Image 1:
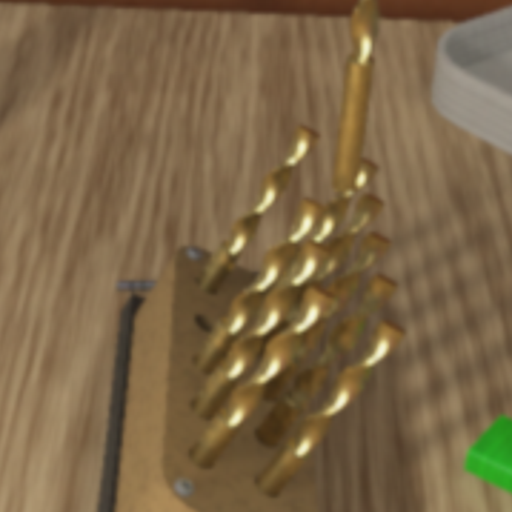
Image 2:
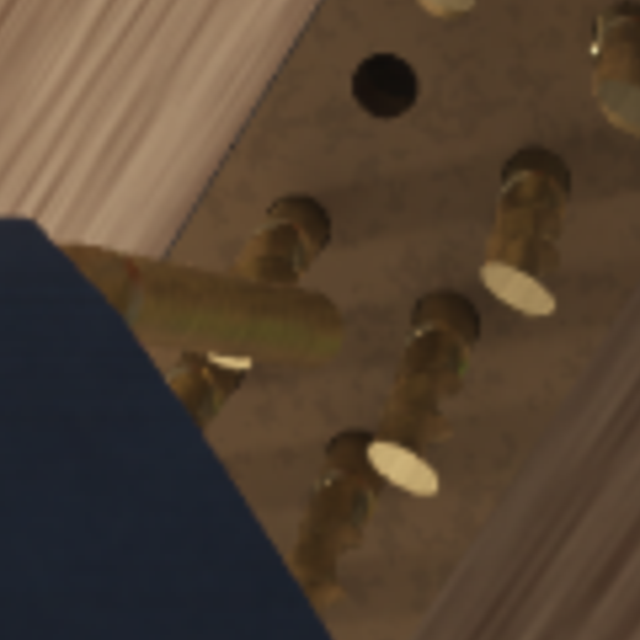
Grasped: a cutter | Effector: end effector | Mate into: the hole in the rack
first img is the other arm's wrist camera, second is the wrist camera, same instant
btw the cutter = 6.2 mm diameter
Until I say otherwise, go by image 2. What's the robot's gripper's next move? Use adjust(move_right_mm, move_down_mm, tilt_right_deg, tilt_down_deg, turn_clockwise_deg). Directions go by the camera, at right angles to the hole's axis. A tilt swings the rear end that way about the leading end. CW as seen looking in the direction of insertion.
adjust(0.8, -12.5, 21, 15, 0)
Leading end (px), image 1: (344, 188)
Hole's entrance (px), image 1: (205, 323)
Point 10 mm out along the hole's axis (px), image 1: (224, 295)
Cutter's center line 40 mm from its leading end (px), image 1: (365, 16)
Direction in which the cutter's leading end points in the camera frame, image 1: [-0.07, 0.78, 0.62]
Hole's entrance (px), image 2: (385, 85)
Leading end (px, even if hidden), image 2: (312, 330)
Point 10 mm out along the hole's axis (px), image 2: (376, 98)
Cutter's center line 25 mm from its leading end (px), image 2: (149, 301)
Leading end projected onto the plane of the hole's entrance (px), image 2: (377, 207)
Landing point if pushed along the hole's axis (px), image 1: (224, 358)
